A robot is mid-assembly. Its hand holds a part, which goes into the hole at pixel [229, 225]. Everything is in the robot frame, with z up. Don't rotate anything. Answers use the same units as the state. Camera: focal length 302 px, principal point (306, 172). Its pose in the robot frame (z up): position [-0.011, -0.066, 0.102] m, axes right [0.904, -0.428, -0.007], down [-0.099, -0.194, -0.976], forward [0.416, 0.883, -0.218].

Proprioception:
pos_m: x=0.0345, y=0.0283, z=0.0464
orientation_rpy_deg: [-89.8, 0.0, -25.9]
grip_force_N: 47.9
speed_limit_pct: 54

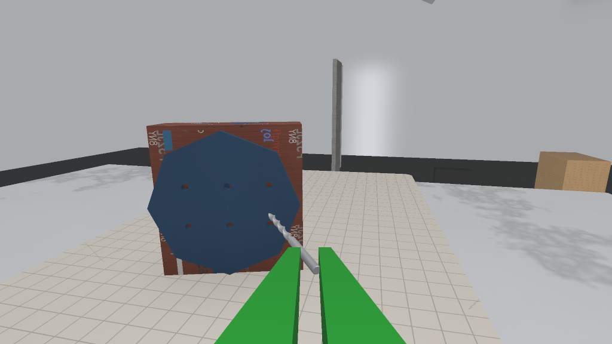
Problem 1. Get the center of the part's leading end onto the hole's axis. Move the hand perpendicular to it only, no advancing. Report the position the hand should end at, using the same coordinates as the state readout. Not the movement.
x=0.0132, y=0.0368, z=0.0384
